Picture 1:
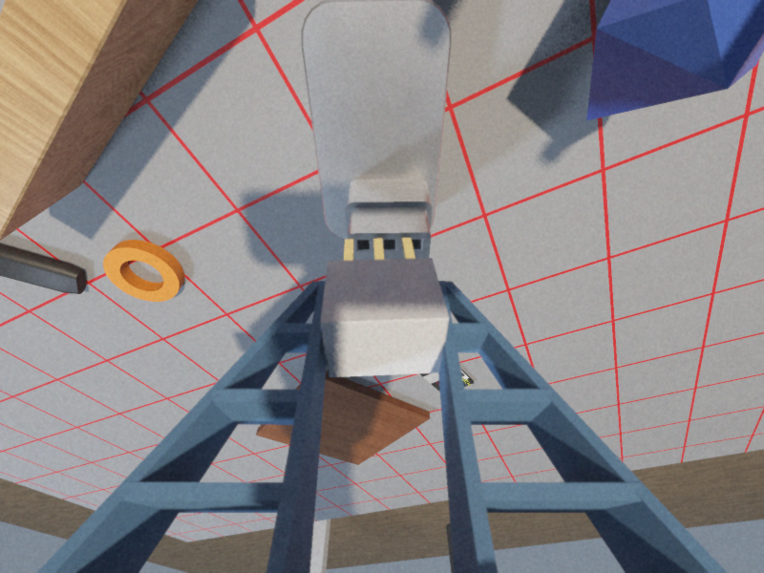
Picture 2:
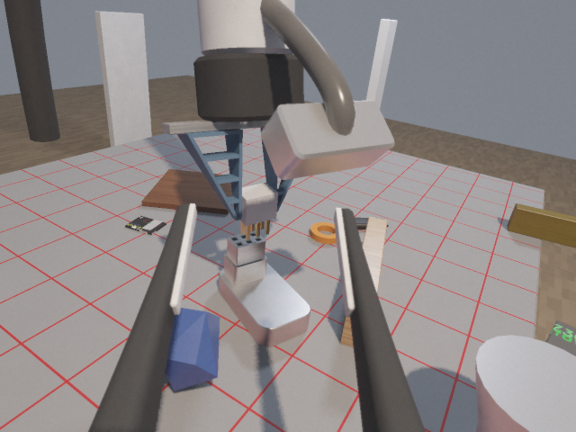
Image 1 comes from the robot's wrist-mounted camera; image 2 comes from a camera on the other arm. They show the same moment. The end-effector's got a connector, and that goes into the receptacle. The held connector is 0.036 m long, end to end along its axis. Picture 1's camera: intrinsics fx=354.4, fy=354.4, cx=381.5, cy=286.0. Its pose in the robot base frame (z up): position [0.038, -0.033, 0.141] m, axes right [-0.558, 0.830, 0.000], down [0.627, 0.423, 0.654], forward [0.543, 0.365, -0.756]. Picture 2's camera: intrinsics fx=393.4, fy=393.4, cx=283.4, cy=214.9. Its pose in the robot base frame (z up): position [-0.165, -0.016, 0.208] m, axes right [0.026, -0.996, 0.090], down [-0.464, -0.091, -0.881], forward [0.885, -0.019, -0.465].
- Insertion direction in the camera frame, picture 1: [0.00, -0.65, 0.76]
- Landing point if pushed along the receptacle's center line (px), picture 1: (378, 239)
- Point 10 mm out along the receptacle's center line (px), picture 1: (389, 276)
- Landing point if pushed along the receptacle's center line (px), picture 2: (254, 241)
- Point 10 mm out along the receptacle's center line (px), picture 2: (247, 227)
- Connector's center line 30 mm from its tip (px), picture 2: (256, 198)
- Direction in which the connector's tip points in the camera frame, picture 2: [-0.07, 0.85, 0.52]
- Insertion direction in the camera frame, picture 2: [-0.09, 0.88, 0.46]
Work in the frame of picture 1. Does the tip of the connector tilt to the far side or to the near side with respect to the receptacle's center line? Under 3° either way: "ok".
ok
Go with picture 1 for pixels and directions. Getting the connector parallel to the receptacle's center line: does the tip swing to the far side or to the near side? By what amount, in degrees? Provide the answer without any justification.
Near side, 2°
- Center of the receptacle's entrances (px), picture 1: (389, 256)
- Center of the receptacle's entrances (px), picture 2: (246, 239)
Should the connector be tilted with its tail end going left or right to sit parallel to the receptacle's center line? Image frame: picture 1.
Left
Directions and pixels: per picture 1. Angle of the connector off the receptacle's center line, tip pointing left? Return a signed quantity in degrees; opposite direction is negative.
3
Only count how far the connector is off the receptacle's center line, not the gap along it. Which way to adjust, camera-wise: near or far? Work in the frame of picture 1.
Far.
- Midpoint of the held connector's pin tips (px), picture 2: (255, 233)
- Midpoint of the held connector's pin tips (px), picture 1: (378, 254)
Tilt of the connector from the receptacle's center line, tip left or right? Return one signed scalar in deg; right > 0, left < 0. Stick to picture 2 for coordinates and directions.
1
